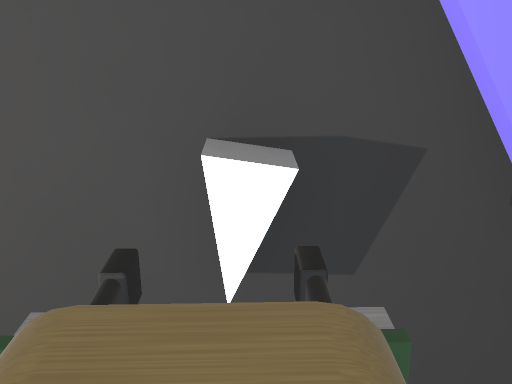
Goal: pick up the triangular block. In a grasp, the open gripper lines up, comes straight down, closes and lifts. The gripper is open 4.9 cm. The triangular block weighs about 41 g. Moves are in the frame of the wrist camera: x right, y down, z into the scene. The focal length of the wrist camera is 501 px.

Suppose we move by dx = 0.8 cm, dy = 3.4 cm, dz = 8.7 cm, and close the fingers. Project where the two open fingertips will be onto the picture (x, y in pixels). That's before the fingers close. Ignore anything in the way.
[197, 312] and [297, 310]

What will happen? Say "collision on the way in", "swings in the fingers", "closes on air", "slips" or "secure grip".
closes on air
